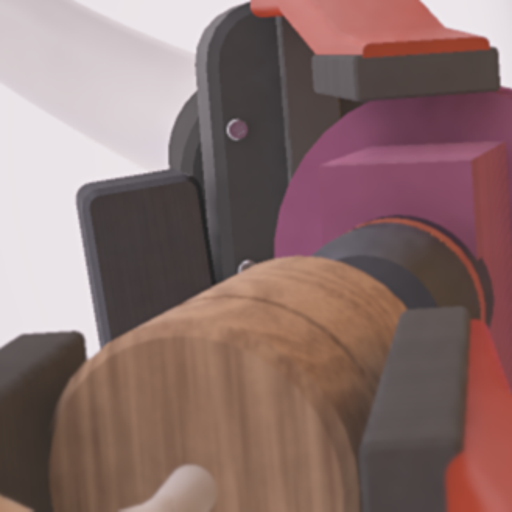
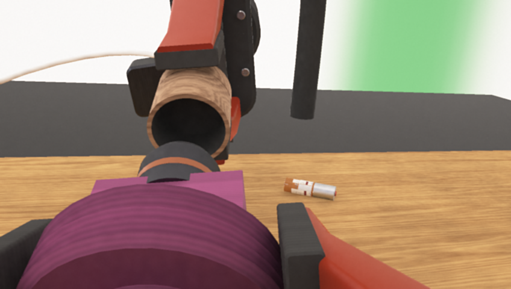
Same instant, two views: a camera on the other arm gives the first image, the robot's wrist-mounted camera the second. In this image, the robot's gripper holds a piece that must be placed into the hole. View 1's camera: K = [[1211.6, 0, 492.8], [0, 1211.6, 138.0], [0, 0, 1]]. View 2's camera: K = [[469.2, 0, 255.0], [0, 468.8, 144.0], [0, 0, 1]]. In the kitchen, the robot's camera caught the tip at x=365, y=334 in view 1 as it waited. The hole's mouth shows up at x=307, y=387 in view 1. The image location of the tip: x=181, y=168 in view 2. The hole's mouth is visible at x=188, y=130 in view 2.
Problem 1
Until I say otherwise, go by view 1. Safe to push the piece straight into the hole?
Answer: Yes. It's lined up and straight, so guide it straight in.
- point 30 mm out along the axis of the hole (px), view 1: x=385, y=319
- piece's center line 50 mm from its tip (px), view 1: x=455, y=256
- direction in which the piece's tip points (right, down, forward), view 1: [-0.19, 0.10, -0.98]
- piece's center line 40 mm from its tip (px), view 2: x=165, y=269
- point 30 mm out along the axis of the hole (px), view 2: x=179, y=185
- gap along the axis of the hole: 22 mm
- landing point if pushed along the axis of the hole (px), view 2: x=188, y=130
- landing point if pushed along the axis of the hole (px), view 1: x=307, y=386

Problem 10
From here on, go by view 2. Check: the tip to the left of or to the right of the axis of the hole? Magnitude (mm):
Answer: 0 mm

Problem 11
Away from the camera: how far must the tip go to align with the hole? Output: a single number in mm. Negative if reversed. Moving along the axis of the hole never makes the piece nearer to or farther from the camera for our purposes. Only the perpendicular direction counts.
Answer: 0
